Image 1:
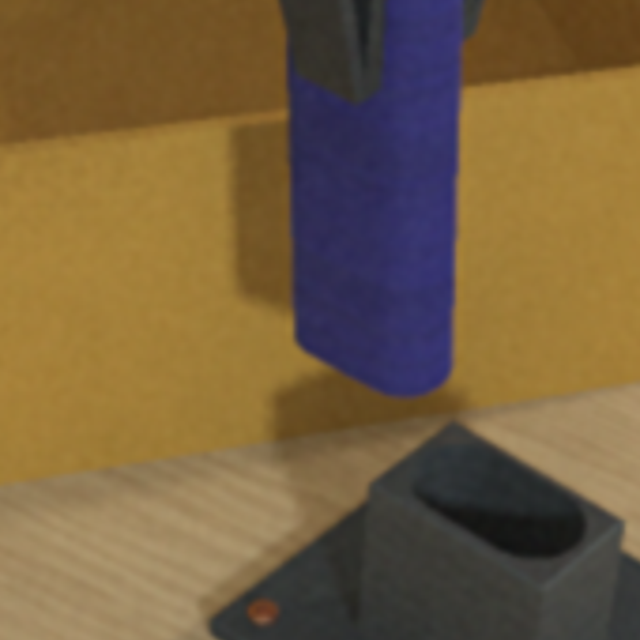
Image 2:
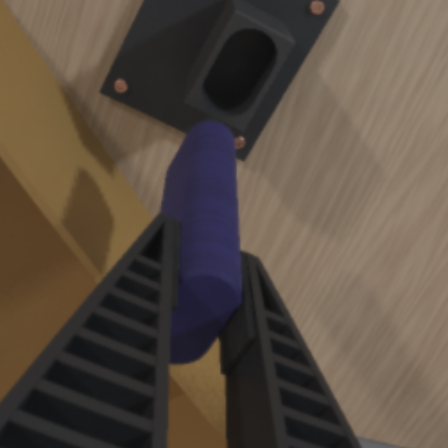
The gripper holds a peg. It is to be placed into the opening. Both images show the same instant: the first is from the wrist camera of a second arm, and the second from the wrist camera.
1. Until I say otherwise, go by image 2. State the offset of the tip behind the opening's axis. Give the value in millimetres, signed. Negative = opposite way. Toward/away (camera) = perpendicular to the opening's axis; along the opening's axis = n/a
19.4
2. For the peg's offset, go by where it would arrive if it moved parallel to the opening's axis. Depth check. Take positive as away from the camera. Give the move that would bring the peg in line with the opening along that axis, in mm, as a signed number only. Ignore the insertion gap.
-19.4
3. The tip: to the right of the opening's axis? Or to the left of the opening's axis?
Left
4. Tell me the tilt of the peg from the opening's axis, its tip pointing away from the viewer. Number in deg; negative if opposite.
-3
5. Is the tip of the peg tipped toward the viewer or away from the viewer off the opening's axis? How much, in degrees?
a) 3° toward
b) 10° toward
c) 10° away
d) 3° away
a
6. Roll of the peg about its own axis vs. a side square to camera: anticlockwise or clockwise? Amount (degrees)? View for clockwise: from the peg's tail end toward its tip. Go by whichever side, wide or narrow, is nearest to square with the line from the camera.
Clockwise, 25°
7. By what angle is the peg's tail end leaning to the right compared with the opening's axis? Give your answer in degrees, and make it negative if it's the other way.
-1
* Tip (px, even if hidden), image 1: [372, 355]
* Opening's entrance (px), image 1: [496, 500]
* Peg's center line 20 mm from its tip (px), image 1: [372, 231]
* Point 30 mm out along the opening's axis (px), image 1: [518, 323]
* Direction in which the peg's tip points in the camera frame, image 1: [0.01, 0.79, 0.61]
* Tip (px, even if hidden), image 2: [199, 159]
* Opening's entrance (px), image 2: [239, 73]
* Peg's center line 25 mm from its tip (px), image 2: [197, 207]
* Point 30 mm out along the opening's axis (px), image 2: [245, 107]
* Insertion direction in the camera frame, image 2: [0.01, -0.51, 0.86]
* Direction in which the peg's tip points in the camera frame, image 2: [0.03, -0.56, 0.83]
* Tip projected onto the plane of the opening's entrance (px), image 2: [200, 142]
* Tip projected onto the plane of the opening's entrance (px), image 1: [367, 422]
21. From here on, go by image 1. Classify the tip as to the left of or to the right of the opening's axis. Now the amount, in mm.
Left, 18.4 mm
